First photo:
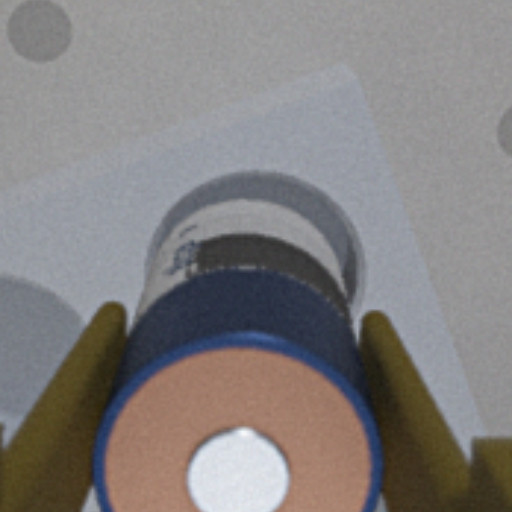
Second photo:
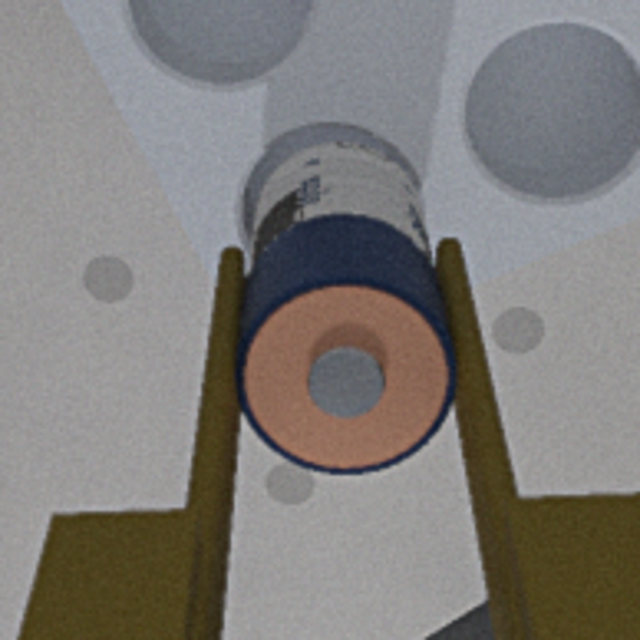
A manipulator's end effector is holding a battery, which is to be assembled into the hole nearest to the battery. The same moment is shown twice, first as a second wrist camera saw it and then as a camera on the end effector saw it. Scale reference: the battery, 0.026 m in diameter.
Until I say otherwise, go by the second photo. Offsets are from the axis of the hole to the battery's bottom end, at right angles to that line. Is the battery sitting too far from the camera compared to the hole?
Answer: No
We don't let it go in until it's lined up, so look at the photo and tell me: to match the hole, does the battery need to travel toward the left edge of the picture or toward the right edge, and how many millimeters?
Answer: Toward the left edge, 1.5 mm
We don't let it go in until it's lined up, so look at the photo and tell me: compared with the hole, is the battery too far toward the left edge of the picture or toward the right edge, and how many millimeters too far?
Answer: Toward the right edge, 1.5 mm
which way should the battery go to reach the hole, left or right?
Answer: left
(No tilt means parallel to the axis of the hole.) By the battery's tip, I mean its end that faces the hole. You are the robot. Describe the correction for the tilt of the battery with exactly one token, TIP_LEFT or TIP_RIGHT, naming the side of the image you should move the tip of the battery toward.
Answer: TIP_RIGHT
